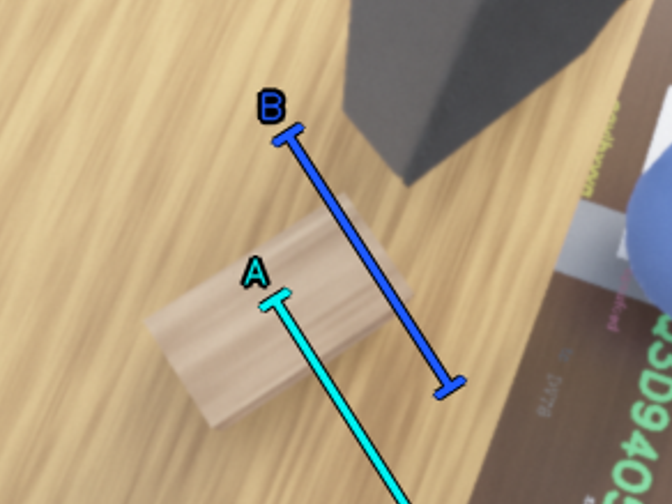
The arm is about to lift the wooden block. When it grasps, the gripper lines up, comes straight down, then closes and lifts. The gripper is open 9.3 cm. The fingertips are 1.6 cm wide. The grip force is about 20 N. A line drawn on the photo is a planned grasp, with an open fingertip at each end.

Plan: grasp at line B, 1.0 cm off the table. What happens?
It's held firmly, and lifts cleanly.
